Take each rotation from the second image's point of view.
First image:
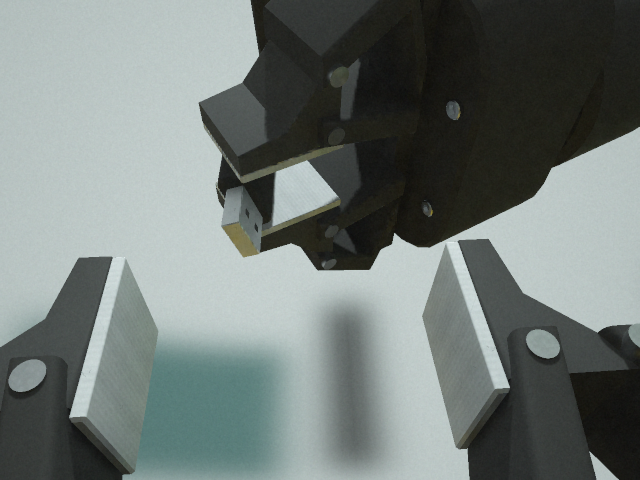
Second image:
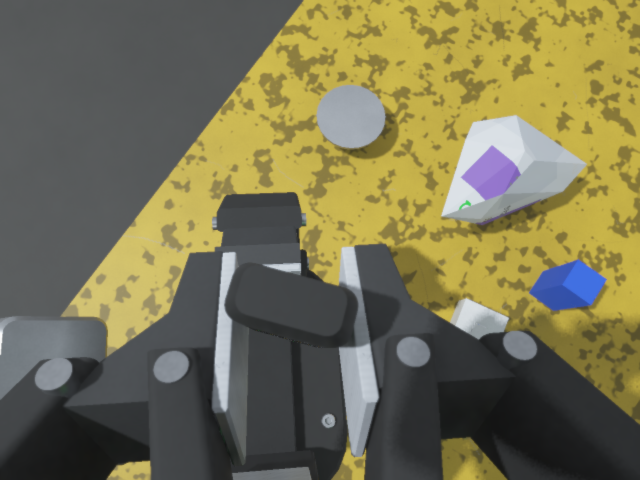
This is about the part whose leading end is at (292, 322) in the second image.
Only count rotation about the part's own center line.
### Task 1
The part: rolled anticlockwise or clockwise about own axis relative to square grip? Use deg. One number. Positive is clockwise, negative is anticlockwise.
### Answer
18.2
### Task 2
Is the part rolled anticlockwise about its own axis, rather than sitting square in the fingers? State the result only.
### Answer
no
